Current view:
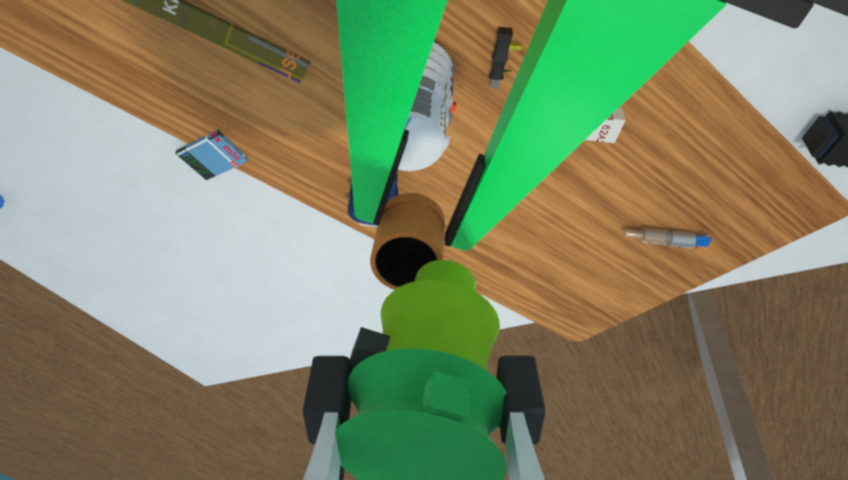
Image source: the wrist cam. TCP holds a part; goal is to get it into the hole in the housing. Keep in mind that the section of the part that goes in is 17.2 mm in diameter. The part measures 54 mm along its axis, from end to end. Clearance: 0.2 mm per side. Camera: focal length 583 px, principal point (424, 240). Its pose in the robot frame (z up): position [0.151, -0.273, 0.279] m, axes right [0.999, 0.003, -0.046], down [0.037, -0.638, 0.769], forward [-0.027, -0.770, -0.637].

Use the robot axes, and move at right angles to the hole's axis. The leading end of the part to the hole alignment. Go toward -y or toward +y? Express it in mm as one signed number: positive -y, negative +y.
-3.2
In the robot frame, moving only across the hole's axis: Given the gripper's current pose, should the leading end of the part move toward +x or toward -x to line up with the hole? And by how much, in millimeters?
11.5 mm -x
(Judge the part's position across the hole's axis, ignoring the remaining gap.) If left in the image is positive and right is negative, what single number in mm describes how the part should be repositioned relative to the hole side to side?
+11.6 mm
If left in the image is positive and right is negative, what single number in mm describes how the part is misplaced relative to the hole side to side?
-11.6 mm
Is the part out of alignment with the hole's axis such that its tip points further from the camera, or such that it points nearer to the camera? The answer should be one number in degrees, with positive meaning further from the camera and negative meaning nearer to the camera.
-9
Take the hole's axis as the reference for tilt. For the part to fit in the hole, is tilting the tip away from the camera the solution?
Yes
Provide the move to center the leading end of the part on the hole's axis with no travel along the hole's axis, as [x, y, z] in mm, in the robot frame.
[-11.5, 3.2, -1.1]
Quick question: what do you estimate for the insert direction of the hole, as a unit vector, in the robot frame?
[0.01, -0.30, -0.96]
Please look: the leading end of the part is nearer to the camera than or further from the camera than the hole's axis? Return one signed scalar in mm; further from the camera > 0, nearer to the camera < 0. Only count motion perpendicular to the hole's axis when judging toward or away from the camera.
2.8
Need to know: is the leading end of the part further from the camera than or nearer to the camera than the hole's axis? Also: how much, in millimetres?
2.8 mm further
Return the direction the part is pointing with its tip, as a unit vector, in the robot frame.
[0.10, -0.15, -0.98]
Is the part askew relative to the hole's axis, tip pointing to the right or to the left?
right
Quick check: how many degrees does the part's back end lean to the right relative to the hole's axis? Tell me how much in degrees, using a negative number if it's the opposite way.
-5
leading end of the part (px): (446, 280)
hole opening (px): (406, 263)
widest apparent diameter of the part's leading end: 57 px
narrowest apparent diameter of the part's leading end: 40 px
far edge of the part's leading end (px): (444, 300)
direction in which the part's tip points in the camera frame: [0.14, -0.66, 0.74]
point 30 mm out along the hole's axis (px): (397, 335)
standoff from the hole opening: 2.9 mm
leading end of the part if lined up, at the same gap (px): (405, 269)
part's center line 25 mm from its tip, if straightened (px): (444, 341)
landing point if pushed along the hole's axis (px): (446, 274)
